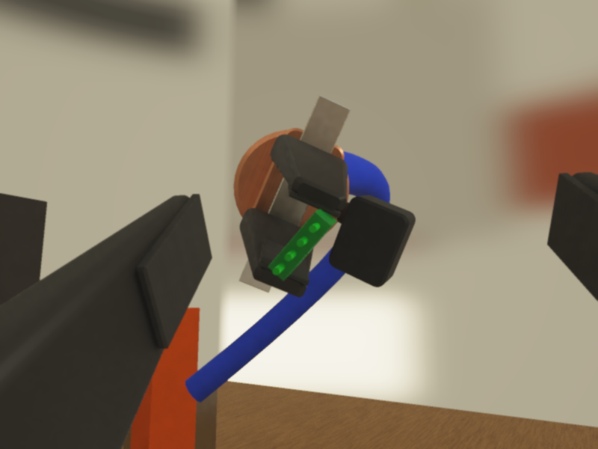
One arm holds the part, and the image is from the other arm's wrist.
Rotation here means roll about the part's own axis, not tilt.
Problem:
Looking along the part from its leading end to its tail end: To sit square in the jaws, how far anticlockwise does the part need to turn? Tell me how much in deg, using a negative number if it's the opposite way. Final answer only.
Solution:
+16
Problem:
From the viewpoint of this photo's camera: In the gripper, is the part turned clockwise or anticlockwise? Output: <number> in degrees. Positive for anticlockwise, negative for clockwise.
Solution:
-16
